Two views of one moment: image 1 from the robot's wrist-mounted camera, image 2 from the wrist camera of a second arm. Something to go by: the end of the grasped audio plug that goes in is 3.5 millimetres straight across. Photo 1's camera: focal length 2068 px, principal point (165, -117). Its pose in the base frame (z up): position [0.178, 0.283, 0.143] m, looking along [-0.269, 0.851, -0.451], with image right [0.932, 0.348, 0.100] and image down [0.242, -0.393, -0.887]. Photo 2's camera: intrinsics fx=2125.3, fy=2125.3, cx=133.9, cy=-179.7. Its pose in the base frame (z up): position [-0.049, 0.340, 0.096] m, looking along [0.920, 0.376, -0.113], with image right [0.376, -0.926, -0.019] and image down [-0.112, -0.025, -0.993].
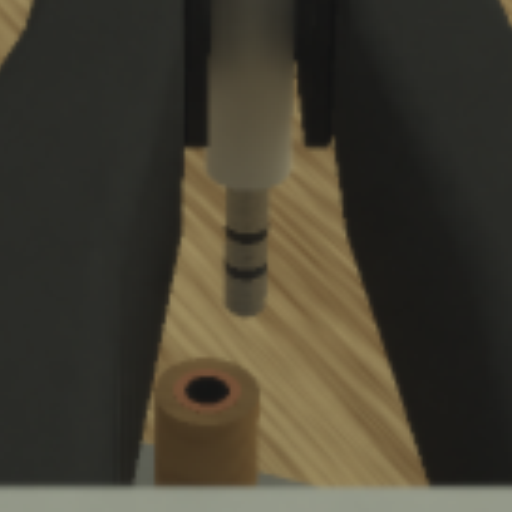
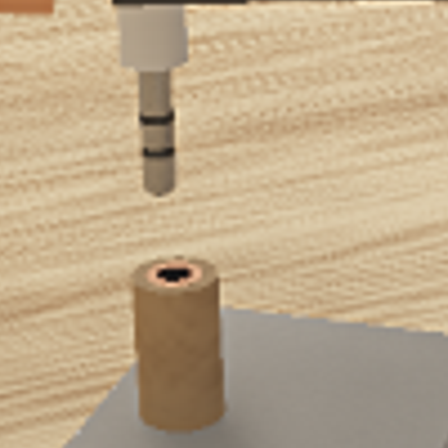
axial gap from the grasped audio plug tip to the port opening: 7.7 mm
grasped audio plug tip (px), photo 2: (160, 191)

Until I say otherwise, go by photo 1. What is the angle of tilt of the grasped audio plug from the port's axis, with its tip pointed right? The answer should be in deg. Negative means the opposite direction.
0
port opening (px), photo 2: (174, 274)
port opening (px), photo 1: (207, 390)
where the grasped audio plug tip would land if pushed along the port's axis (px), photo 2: (164, 262)
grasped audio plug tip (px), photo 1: (245, 308)
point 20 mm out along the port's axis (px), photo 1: (210, 190)

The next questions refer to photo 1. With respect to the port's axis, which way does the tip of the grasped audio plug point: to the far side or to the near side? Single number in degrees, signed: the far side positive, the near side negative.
0
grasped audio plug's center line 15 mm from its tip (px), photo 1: (248, 155)
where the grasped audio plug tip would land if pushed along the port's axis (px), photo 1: (243, 382)
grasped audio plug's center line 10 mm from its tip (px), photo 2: (155, 98)
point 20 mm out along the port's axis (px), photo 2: (163, 85)

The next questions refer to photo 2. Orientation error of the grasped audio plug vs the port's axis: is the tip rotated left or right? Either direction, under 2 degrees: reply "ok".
ok
